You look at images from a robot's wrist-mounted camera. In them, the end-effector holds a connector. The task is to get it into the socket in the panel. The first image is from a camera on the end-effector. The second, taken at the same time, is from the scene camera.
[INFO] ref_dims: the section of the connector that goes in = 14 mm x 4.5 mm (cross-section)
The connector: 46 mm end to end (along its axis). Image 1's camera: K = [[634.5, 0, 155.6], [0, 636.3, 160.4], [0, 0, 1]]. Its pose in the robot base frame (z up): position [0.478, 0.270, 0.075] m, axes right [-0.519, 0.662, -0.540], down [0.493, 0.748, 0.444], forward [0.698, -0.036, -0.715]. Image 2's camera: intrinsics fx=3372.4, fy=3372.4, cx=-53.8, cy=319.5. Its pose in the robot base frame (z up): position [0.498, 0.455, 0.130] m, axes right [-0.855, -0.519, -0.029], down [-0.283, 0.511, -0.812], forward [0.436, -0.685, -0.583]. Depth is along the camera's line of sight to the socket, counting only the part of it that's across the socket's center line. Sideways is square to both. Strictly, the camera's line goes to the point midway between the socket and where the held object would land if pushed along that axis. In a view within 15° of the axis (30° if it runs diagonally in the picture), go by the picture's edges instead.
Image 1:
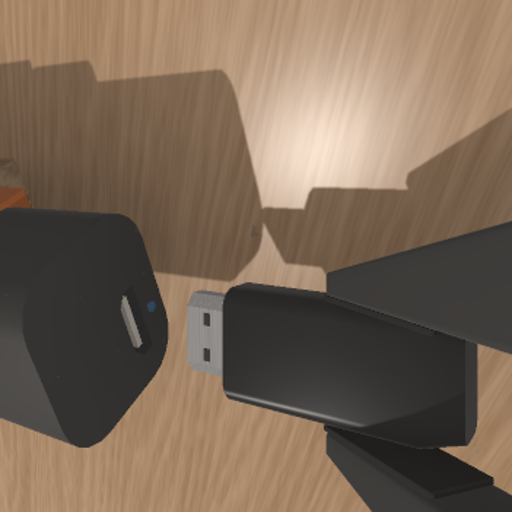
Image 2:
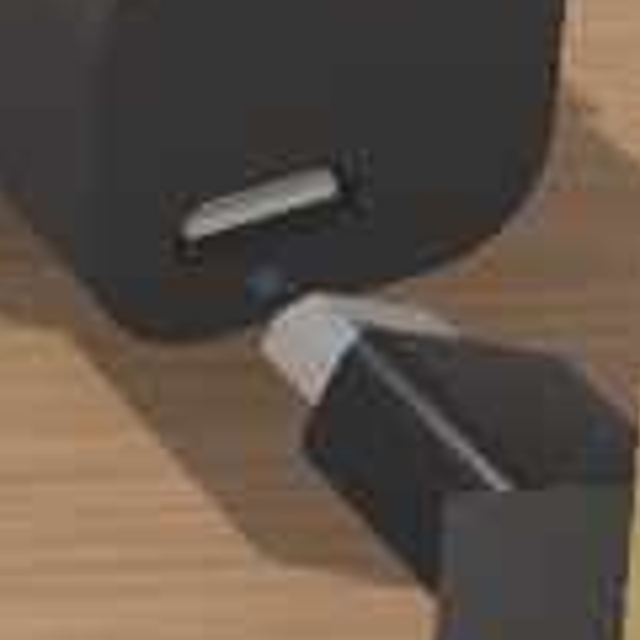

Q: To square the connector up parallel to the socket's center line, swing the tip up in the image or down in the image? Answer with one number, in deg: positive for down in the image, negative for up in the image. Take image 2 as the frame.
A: 0.0
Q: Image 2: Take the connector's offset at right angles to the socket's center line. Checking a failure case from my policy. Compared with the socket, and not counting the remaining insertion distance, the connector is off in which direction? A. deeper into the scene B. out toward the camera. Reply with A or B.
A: A
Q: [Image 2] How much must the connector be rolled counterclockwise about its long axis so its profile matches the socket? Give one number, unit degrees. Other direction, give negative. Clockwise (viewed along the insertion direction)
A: 26.3
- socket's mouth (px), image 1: [135, 322]
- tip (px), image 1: [193, 330]
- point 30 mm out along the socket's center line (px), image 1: [279, 351]
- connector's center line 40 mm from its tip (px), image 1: [425, 375]
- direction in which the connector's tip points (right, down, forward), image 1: [-0.80, 0.00, 0.60]
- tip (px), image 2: [357, 329]
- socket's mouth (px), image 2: [268, 214]
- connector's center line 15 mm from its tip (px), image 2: [484, 457]
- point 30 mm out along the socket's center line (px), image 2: [517, 461]
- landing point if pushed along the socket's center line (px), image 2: [262, 234]
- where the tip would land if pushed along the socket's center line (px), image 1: [140, 320]
